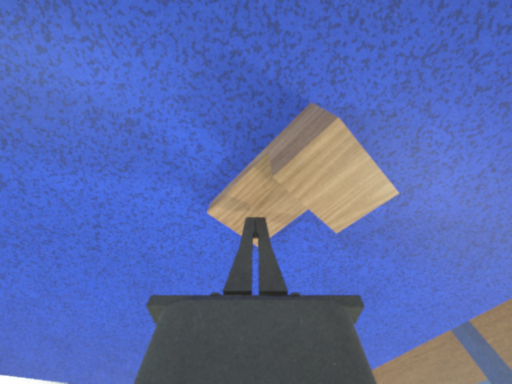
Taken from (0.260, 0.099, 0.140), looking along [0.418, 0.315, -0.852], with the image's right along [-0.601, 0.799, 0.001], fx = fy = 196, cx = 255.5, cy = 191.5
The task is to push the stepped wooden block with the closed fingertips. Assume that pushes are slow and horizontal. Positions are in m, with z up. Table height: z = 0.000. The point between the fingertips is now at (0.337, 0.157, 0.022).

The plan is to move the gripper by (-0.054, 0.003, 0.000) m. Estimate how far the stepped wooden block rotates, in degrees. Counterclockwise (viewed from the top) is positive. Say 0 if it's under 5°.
0
